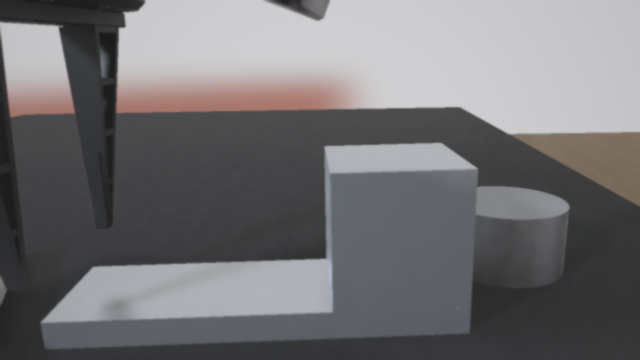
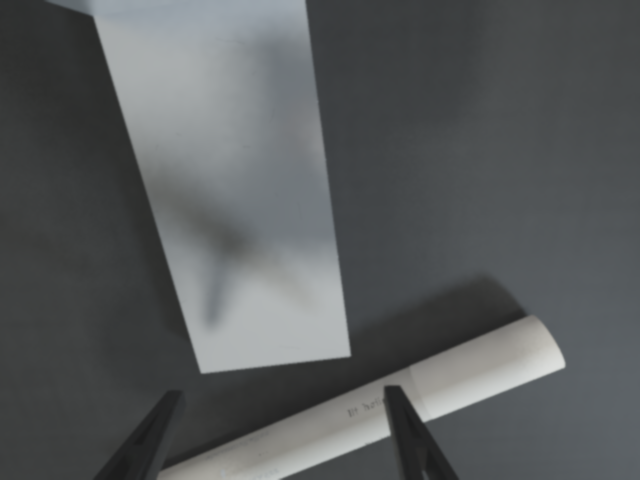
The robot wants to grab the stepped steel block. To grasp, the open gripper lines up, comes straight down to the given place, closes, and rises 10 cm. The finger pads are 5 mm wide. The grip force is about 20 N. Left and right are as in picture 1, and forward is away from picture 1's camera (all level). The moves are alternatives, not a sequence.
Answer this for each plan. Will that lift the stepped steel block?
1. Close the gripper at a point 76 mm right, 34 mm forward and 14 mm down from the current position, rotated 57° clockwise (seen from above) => No.
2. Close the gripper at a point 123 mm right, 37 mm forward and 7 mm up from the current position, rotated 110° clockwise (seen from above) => No.
